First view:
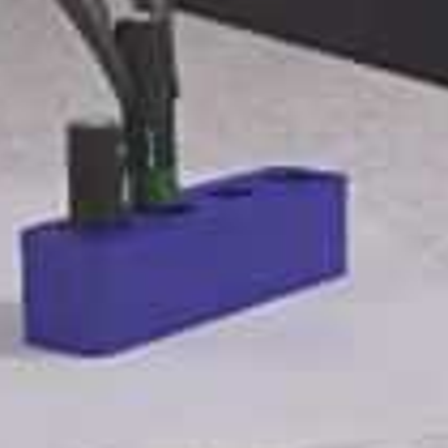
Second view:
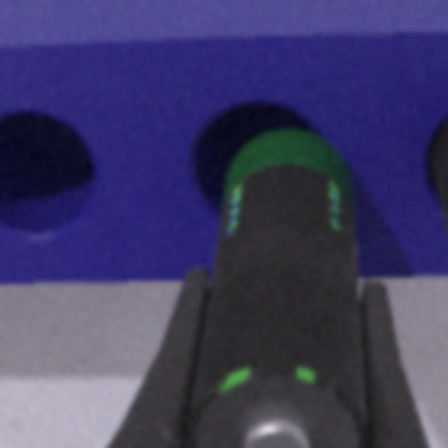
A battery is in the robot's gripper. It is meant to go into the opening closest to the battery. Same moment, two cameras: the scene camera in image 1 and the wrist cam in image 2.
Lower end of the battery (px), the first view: [152, 204]
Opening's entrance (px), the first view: [165, 208]
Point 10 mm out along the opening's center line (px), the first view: [165, 171]
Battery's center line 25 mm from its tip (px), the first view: [147, 112]
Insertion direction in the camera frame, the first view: [0.00, 0.98, 0.22]
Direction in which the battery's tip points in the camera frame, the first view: [0.04, 0.98, 0.20]
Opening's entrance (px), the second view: [260, 169]
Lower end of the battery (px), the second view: [289, 186]
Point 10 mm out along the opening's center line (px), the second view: [256, 202]
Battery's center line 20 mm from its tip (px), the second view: [285, 268]
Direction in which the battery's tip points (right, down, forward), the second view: [0.06, -0.48, 0.88]
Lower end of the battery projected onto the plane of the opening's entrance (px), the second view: [289, 182]
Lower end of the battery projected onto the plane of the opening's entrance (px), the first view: [153, 209]

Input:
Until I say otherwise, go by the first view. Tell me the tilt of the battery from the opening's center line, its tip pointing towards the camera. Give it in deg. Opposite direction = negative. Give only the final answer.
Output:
1

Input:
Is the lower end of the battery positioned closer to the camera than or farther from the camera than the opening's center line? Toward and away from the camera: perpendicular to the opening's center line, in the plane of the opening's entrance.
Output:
Closer

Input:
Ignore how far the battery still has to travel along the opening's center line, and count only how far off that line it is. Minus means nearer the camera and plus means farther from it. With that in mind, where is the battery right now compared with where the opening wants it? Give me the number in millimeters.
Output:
-1 mm

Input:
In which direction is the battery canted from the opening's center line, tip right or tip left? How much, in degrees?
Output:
2 degrees right

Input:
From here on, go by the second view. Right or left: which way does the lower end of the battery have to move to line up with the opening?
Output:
Left

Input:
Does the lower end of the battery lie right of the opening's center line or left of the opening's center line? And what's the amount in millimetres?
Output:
3 mm right
